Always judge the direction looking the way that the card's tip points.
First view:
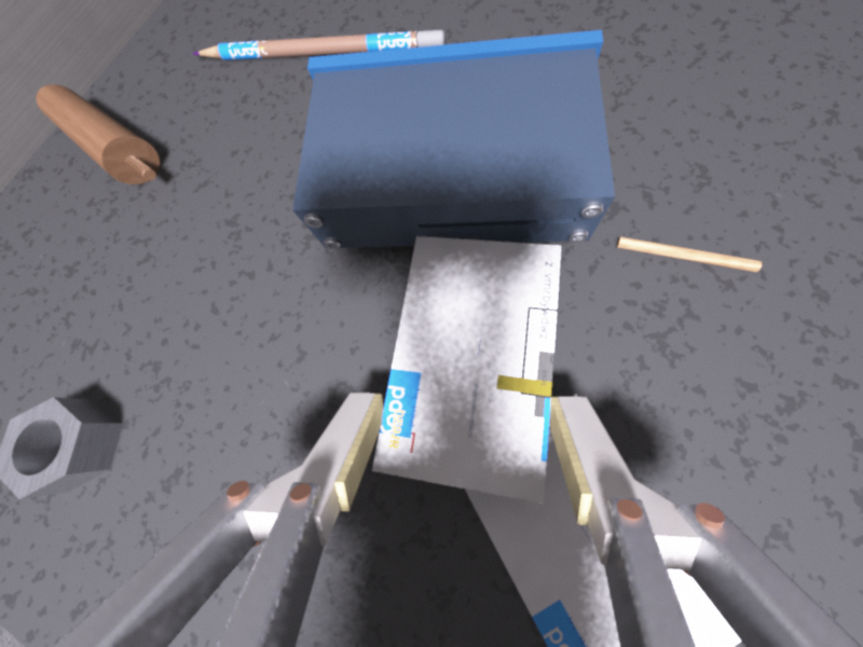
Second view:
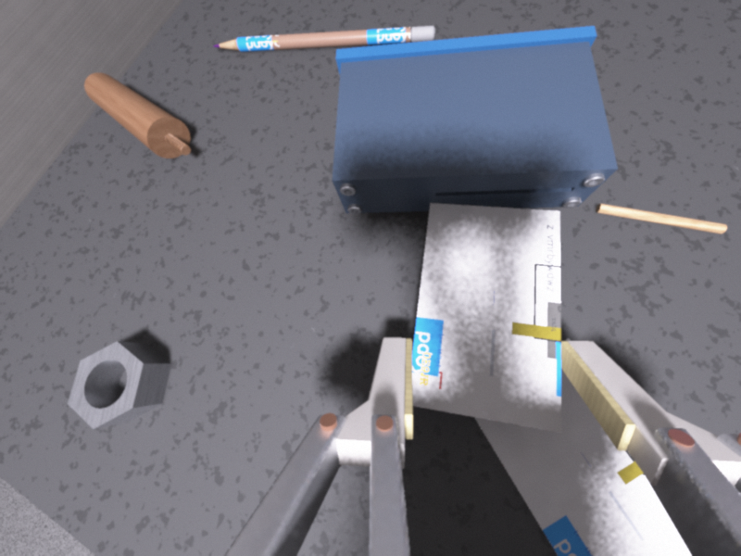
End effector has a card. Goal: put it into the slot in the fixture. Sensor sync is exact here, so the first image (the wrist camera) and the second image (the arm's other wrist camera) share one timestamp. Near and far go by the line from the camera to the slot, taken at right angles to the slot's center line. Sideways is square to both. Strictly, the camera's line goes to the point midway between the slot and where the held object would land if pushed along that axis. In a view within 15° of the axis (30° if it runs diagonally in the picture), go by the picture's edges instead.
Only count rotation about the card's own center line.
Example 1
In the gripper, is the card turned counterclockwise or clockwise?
counterclockwise
